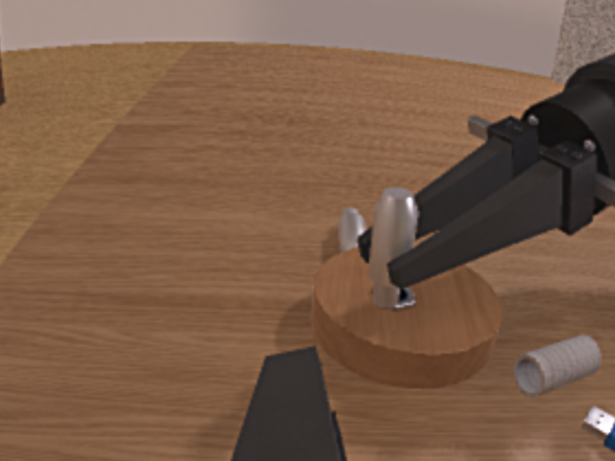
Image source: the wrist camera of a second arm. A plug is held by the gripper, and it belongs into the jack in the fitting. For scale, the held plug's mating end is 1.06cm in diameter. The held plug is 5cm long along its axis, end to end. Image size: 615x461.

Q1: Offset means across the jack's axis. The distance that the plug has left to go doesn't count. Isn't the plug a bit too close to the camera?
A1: Yes
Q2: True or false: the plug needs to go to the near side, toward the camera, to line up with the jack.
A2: False
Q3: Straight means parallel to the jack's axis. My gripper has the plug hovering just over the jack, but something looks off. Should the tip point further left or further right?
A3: Further left.
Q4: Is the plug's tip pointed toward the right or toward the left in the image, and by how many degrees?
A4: Toward the right, 2.0°
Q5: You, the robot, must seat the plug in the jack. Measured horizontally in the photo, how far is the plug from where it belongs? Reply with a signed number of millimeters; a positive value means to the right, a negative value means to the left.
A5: -3.1 mm
